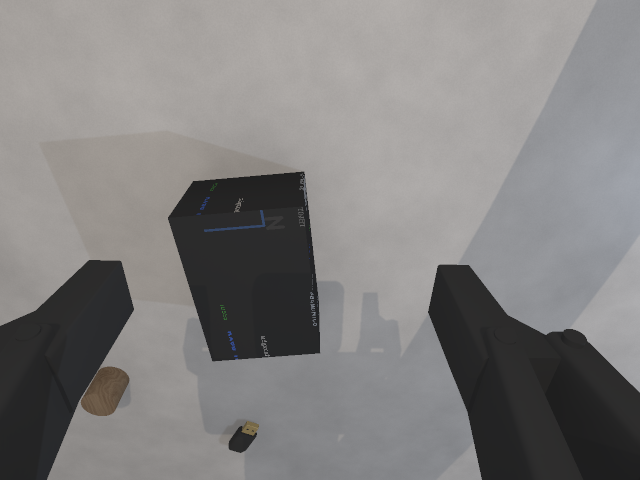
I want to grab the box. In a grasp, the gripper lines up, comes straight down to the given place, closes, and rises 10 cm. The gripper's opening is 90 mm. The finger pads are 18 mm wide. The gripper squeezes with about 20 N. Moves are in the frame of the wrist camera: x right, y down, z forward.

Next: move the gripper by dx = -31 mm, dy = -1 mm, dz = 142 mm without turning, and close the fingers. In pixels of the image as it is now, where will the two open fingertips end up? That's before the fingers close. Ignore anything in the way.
[185, 259] and [323, 261]

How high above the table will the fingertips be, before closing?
19 mm

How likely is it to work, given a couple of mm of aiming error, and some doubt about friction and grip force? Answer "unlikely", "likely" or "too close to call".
likely
